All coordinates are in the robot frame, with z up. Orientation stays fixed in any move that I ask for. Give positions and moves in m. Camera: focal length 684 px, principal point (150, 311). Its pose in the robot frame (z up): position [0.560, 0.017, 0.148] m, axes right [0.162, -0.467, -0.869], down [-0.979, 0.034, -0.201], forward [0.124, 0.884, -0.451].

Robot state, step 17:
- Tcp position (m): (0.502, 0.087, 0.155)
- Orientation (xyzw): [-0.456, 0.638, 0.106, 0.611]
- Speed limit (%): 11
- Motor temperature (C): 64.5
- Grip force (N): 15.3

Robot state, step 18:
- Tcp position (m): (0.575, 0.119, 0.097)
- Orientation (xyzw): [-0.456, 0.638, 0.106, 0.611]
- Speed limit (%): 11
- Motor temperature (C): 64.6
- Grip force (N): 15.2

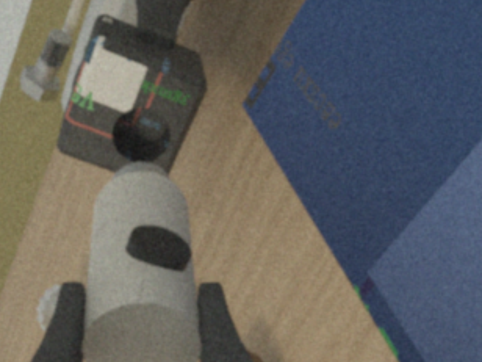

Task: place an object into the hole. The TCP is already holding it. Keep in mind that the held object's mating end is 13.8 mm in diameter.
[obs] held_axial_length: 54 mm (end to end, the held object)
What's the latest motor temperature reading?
64.6 C

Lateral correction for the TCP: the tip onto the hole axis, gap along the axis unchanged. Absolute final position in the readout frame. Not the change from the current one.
(0.571, 0.122, 0.095)
